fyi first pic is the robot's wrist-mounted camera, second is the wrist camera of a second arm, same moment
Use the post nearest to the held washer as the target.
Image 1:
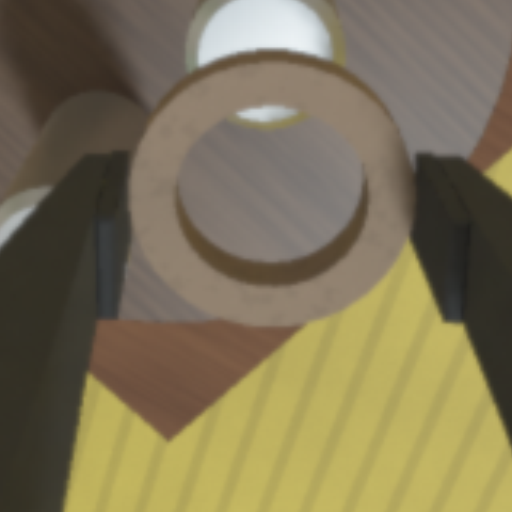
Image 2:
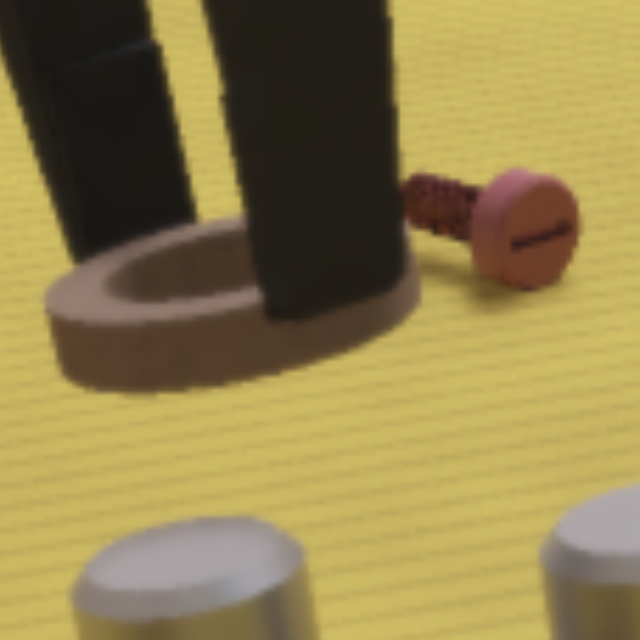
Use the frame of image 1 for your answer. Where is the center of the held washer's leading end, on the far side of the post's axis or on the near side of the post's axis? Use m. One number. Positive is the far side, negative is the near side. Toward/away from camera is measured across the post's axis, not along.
+0.0105
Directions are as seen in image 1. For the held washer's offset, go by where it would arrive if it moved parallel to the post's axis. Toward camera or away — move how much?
10.5 mm toward the camera.
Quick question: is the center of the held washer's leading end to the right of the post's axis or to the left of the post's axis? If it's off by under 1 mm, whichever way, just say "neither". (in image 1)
neither
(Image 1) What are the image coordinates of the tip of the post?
(265, 58)
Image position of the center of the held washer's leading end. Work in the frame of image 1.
(269, 177)
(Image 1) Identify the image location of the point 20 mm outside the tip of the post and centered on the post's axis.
(265, 105)
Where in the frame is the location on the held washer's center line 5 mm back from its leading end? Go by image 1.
(270, 193)
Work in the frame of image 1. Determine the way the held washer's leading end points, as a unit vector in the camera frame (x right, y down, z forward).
[0.06, -0.26, 0.96]
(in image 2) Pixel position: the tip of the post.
(182, 552)
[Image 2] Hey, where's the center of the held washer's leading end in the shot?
(240, 332)
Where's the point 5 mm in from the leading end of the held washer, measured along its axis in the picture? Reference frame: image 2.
(229, 279)
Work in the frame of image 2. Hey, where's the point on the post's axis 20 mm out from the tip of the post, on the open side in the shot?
(141, 344)
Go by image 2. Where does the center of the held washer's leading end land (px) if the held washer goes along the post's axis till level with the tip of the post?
(274, 516)
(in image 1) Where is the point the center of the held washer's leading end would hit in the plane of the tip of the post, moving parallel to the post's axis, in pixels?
(269, 128)
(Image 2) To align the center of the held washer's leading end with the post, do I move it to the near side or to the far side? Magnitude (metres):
0.0051 m to the near side
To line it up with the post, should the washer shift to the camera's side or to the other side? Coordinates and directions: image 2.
the camera's side
